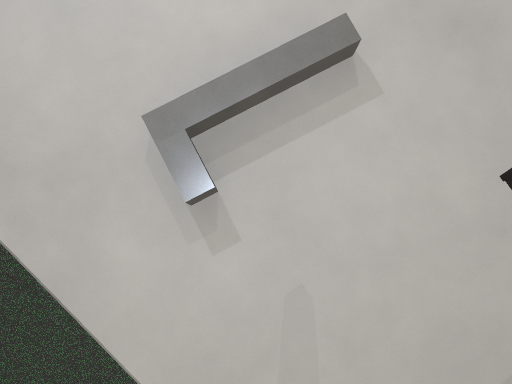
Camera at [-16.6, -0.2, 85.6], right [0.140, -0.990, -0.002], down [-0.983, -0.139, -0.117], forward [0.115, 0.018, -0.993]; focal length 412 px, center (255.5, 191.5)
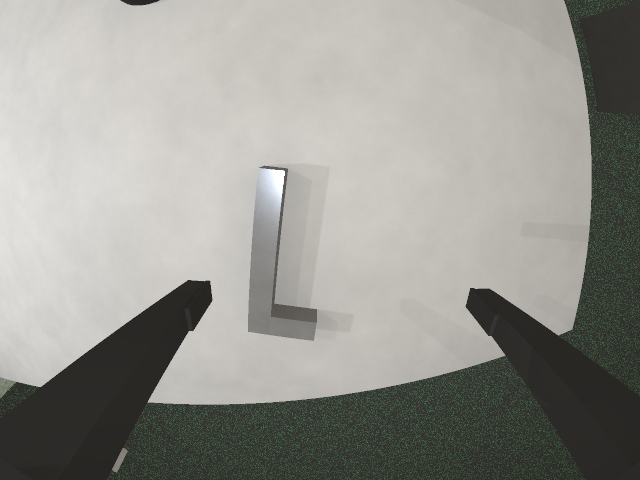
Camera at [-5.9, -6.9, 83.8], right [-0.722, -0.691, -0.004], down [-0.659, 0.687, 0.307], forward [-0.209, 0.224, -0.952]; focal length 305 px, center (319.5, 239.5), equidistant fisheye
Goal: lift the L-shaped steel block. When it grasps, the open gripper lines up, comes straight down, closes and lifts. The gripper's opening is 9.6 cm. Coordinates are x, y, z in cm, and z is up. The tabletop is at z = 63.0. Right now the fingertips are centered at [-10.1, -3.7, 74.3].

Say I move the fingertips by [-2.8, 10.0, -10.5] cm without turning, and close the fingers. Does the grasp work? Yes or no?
No

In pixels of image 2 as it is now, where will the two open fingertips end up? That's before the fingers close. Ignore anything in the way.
[213, 328] and [330, 336]

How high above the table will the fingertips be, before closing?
0.8 cm
